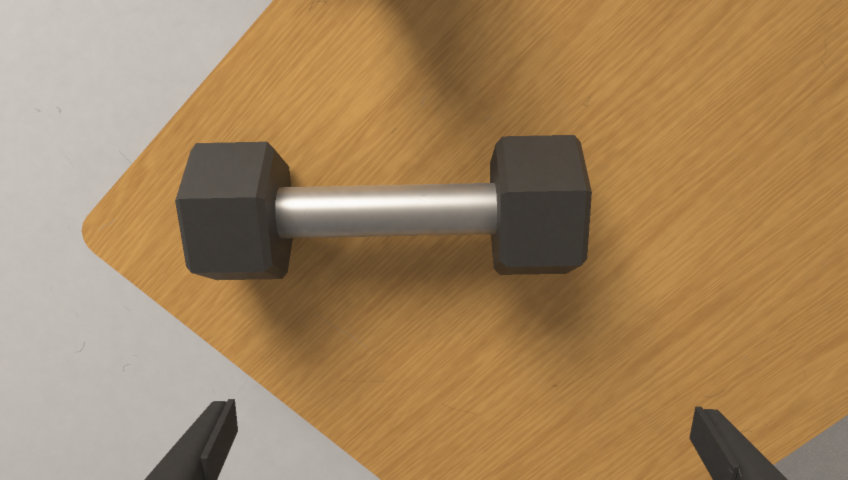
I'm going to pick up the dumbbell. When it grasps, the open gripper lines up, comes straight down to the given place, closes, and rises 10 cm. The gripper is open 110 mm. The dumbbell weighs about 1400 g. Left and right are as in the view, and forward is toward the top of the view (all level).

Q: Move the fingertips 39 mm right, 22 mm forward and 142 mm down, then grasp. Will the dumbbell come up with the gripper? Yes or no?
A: No
